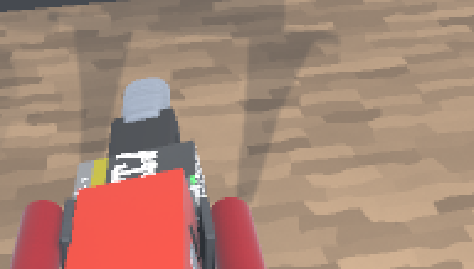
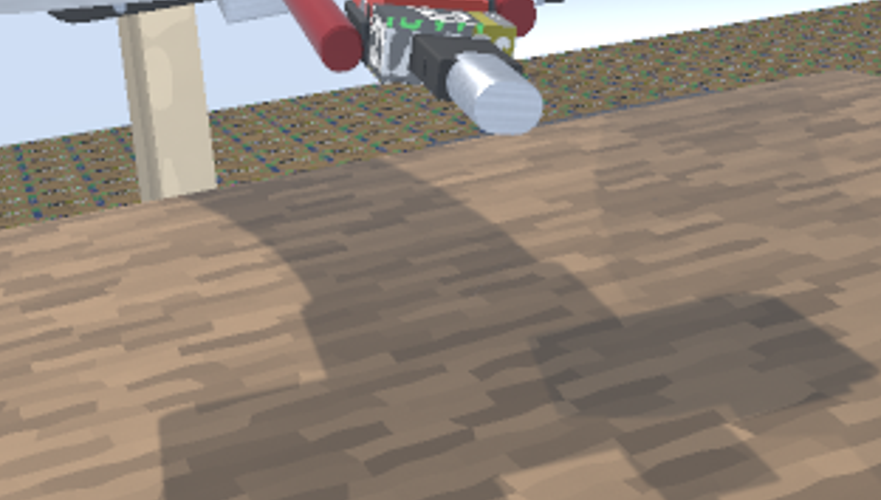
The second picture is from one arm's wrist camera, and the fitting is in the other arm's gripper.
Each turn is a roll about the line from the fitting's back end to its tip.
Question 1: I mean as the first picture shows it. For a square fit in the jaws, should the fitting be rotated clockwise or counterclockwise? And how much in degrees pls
Clockwise, 14.5 deg

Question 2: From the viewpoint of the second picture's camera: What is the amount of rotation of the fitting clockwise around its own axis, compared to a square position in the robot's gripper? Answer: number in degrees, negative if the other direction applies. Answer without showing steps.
14.5

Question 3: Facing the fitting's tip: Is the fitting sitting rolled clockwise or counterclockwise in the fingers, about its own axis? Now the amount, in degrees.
Clockwise, 14.5 deg

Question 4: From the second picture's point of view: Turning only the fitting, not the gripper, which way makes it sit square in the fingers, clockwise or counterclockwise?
Counterclockwise
